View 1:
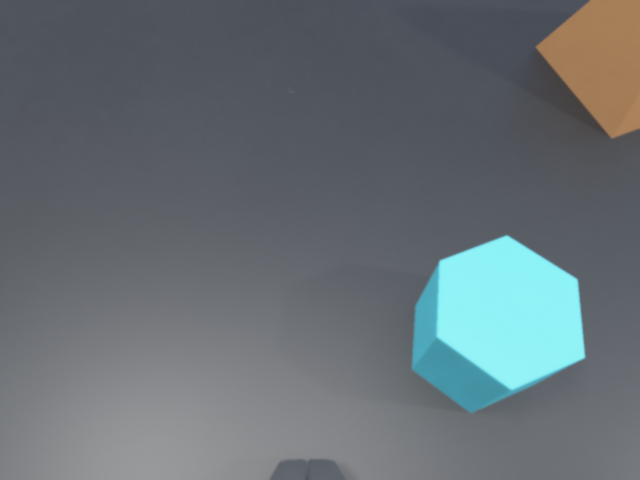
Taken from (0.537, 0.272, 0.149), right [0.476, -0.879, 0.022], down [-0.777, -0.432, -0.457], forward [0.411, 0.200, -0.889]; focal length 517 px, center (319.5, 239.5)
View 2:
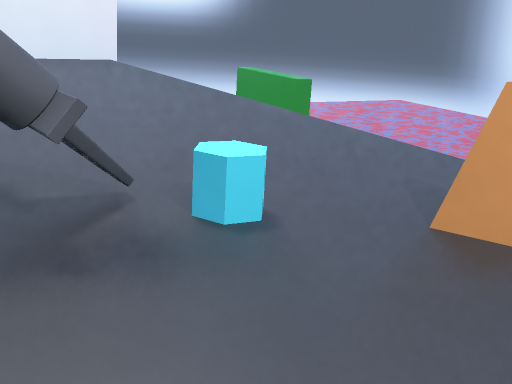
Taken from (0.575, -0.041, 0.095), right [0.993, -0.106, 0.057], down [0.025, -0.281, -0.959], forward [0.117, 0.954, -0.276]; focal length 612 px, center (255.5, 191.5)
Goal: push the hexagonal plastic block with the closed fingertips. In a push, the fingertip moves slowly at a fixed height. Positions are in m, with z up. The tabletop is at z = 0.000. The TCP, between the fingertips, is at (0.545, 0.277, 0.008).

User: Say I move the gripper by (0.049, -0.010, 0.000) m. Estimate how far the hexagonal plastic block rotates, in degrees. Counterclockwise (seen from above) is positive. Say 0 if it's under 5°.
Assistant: -23
